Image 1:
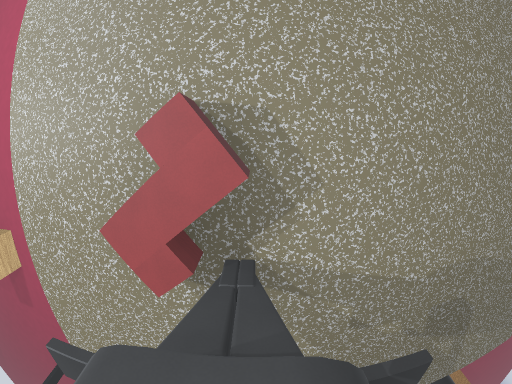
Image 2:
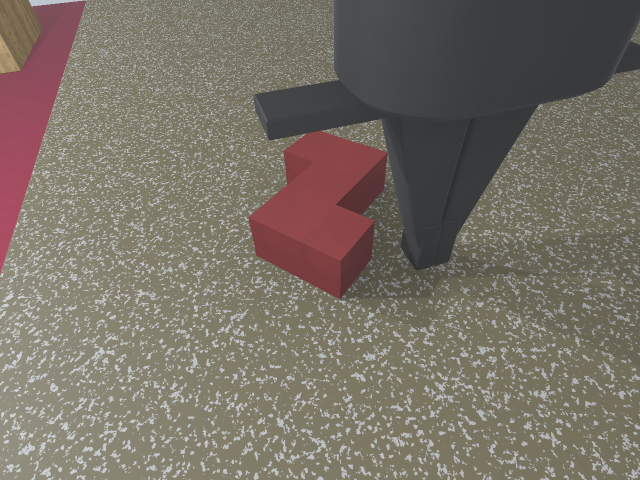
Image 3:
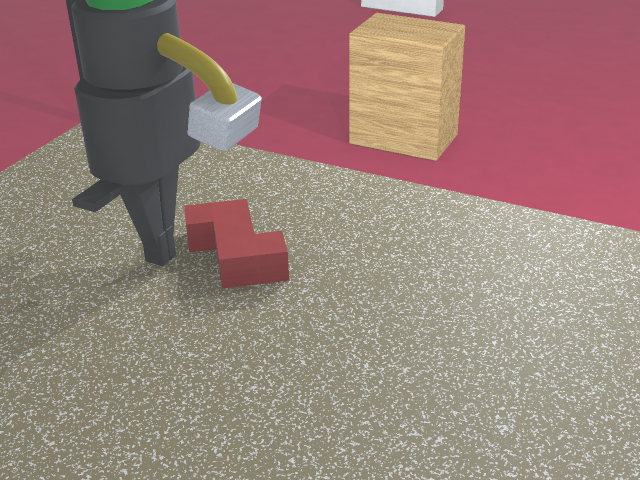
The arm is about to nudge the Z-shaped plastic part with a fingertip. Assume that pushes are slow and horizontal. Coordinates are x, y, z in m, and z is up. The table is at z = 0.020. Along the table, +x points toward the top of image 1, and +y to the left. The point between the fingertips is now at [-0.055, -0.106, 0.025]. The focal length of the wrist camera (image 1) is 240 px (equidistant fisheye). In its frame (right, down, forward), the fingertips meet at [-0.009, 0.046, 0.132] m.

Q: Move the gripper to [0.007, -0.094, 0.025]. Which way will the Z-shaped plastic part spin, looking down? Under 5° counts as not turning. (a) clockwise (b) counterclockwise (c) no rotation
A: b

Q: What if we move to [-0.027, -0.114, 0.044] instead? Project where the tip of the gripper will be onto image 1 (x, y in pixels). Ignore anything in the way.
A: [254, 240]

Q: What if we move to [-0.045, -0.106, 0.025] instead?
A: [240, 257]
